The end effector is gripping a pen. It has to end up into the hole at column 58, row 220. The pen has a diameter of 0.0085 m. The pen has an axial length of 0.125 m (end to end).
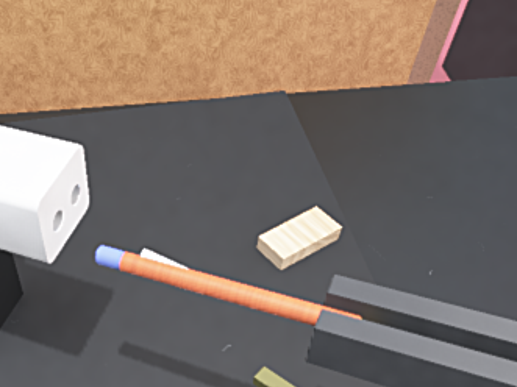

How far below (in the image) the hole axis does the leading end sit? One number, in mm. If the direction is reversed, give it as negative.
+9.3
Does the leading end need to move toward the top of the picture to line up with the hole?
Yes
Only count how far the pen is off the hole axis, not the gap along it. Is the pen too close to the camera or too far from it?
Too far
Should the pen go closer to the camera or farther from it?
Closer
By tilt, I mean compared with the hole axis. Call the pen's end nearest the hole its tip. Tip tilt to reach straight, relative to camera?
3° toward the camera.
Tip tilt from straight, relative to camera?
3° away from the camera.
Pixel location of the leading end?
x=98, y=254
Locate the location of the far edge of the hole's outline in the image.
x=62, y=222
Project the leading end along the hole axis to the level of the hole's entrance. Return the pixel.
x=63, y=244
